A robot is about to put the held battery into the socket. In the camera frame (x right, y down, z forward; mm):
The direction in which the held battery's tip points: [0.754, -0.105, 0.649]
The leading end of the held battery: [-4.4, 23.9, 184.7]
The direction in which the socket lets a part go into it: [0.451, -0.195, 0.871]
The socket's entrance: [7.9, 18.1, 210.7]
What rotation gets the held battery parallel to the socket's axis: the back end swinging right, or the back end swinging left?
right
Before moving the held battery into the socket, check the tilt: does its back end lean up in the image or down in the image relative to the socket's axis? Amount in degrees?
up, 2°
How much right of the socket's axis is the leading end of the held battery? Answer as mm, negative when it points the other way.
1.0
